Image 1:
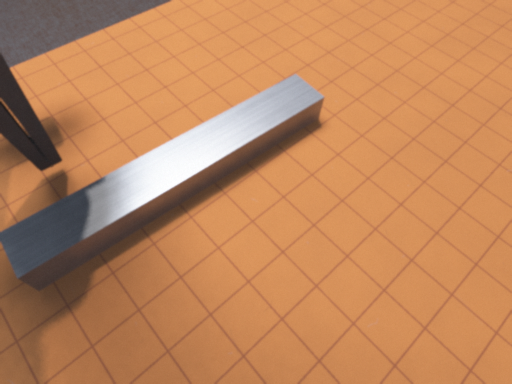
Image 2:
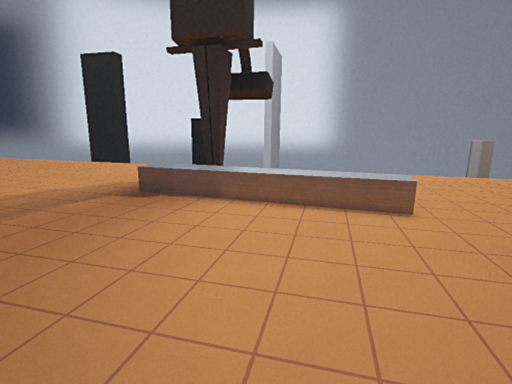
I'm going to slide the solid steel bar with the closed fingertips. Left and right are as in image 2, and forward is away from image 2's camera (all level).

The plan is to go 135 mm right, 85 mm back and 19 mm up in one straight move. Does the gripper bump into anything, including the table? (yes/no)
no
